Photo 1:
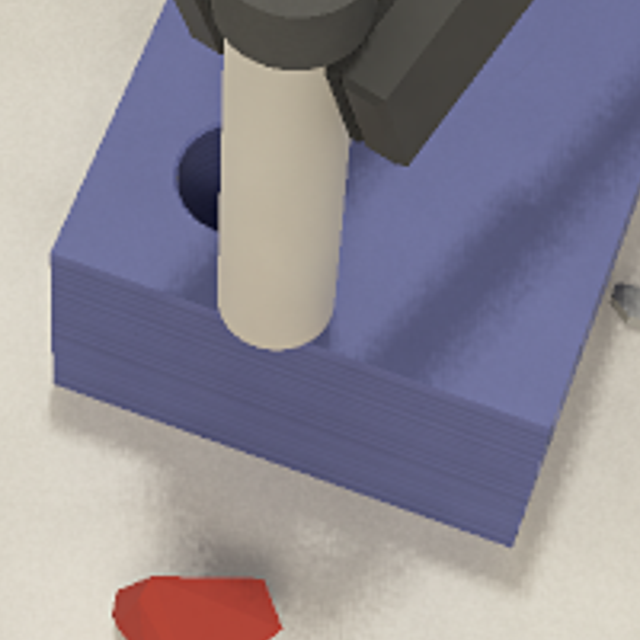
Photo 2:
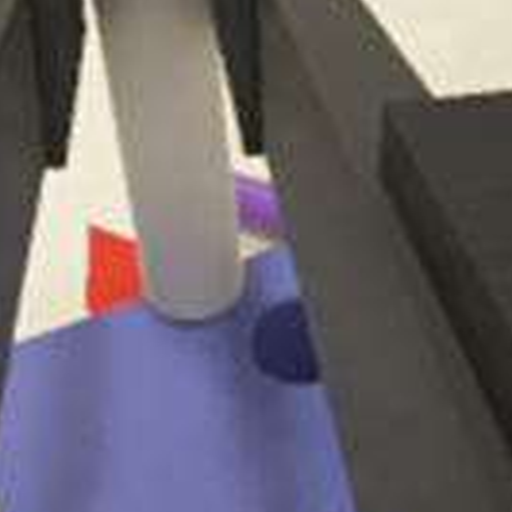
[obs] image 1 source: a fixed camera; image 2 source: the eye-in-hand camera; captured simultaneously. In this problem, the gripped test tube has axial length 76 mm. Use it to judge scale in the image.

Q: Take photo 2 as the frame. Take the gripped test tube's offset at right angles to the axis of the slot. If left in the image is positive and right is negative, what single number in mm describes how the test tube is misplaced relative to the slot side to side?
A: +14.9 mm
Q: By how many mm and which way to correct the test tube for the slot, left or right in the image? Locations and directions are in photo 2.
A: 14.9 mm right
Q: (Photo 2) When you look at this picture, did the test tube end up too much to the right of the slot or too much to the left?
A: left
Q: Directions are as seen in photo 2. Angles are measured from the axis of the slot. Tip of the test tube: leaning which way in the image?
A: Left
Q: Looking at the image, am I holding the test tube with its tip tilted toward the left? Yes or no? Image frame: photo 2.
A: Yes
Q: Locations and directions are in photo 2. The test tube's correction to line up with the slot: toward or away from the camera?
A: Toward
